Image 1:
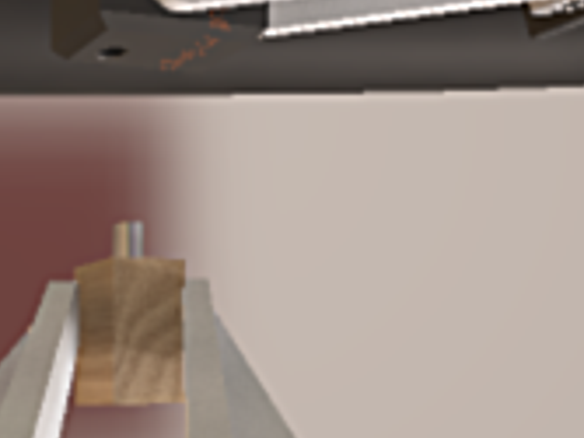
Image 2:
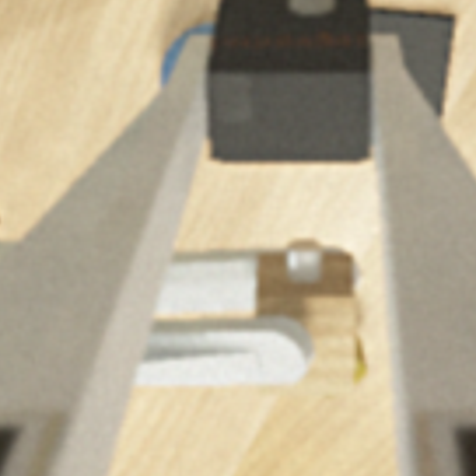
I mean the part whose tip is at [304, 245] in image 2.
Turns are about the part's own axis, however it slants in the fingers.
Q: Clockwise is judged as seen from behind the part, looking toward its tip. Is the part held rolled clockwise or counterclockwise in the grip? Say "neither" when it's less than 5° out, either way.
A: clockwise

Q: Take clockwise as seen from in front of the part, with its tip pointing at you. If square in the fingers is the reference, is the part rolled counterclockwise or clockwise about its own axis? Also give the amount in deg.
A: counterclockwise, 24°

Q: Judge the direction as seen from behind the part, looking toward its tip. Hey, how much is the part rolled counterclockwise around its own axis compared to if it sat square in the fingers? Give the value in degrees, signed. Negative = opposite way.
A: -24
